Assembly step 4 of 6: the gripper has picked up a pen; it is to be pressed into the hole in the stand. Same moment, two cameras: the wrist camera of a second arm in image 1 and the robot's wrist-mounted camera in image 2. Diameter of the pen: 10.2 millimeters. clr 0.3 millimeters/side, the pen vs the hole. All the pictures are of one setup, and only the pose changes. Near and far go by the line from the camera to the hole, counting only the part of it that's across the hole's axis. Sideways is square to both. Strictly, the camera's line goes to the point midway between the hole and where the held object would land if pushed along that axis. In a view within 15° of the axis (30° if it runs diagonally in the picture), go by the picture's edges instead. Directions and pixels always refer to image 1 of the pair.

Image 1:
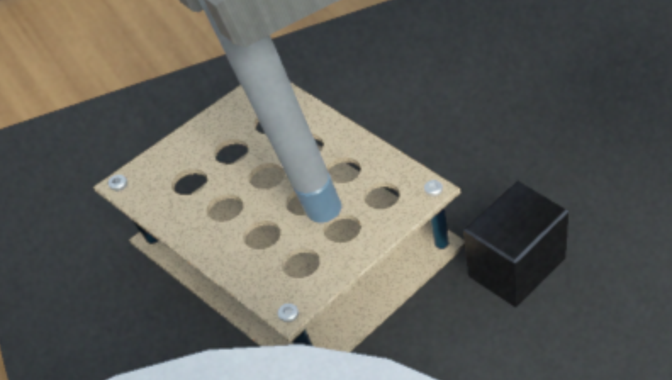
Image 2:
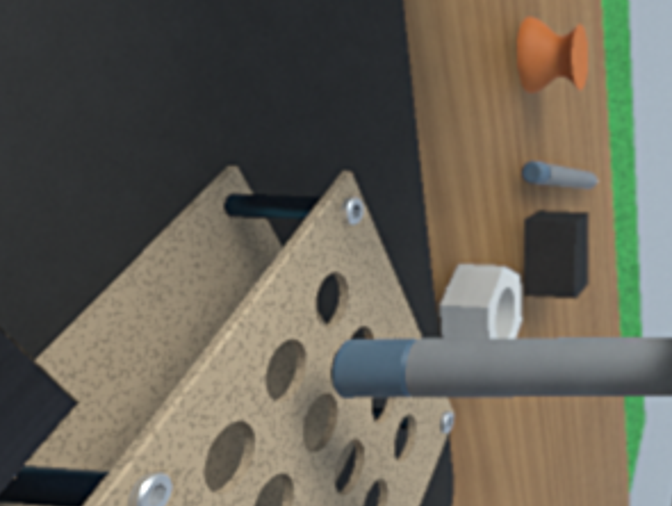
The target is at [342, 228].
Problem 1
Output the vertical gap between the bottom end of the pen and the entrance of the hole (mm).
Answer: 8.1 mm

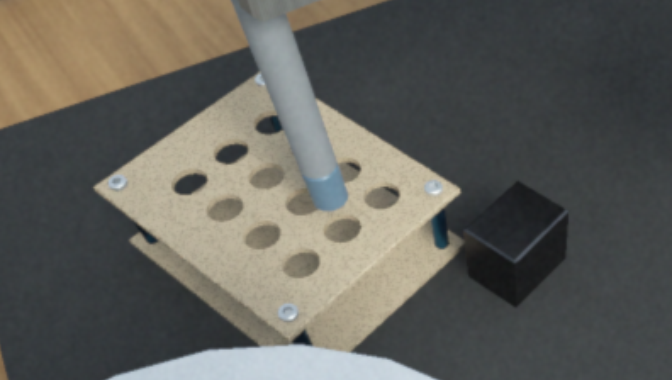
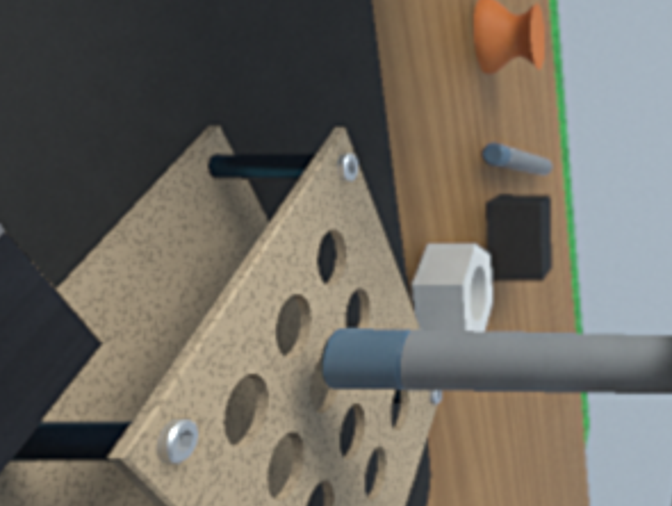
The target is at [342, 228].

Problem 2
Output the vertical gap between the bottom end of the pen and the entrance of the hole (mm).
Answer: 5.5 mm

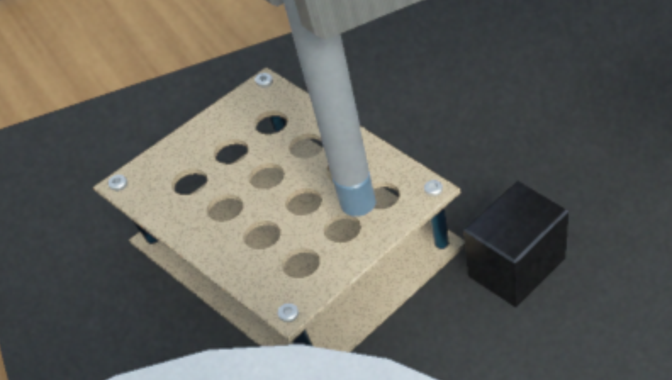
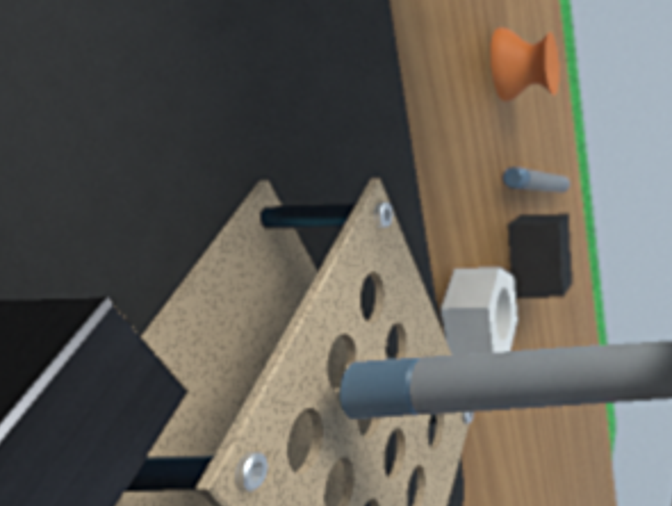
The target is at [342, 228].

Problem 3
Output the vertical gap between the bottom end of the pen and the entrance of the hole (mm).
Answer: 4.5 mm

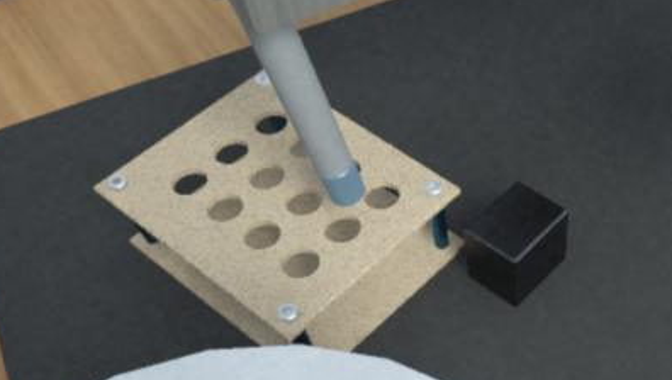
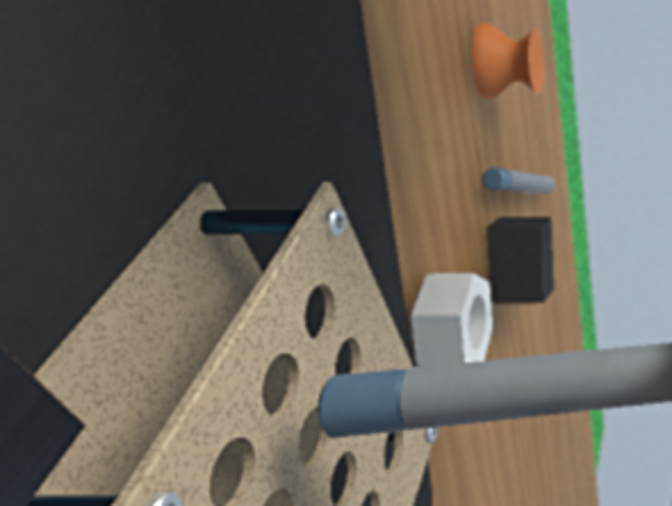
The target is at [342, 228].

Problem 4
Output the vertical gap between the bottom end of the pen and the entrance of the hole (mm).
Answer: 10.2 mm

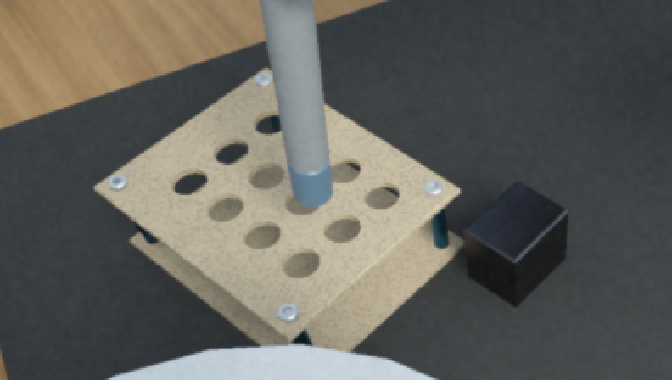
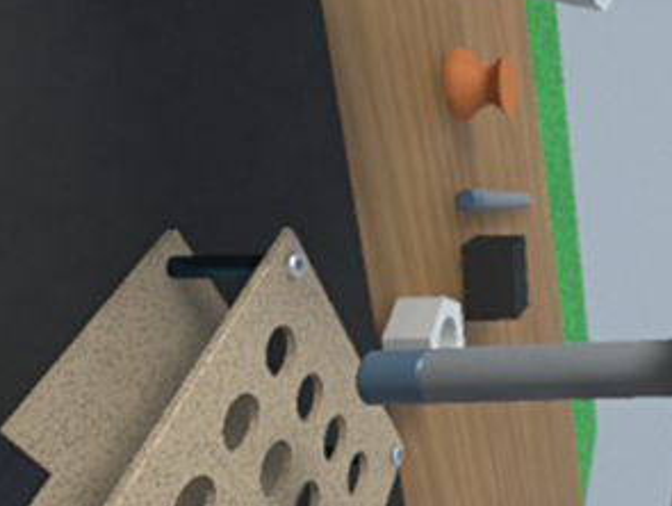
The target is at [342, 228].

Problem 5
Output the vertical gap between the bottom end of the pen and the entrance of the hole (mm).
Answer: 21.7 mm
